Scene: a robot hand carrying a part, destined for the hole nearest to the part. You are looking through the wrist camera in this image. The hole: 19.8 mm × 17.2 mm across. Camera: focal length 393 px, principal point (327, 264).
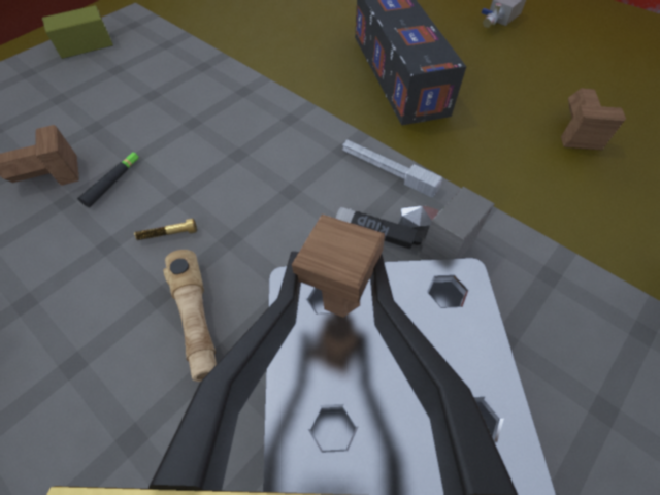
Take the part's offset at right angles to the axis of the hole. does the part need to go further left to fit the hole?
yes
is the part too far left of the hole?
no
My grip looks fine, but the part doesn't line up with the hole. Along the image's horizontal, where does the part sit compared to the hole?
To the right of it.
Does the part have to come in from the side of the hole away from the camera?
No
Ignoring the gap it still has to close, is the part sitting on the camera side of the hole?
Yes
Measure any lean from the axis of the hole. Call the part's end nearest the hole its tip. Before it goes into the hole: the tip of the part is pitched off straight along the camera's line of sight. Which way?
Toward the lens
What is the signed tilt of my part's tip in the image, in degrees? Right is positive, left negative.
2°
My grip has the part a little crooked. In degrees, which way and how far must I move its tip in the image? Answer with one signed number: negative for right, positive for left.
2°
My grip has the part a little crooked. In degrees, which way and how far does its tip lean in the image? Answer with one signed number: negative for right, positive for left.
-2°
